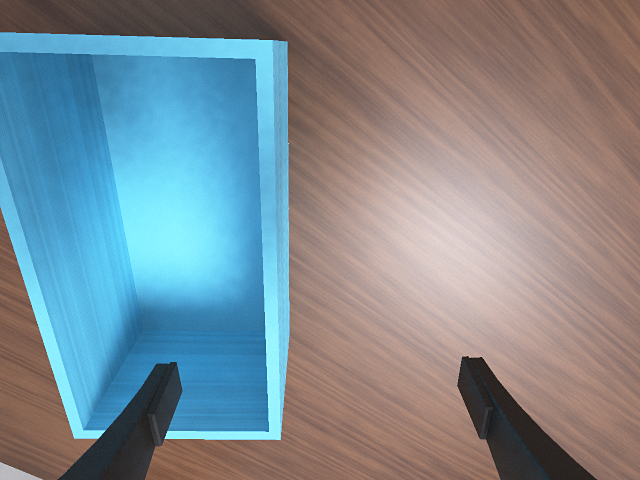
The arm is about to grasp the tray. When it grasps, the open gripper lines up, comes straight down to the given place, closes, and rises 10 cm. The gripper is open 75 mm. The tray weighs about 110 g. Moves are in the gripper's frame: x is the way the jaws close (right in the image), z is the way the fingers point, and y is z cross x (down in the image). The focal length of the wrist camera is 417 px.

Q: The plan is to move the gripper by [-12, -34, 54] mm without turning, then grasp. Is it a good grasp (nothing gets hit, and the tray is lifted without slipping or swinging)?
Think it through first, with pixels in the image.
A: Open fingertips: [174, 191] and [388, 188]
Their height above the table: 25 mm
Way in: clear.
The fingers overlap it by 35 mm from their tips.
Width at the pads: 3 mm
Once gripped, the pads press on it head-on.
Weight: about 110 g
Center of mass: [185, 232], 39 mm horizontally from the middle of where it's gripped
The pads can hold that.
Answer: Yes.
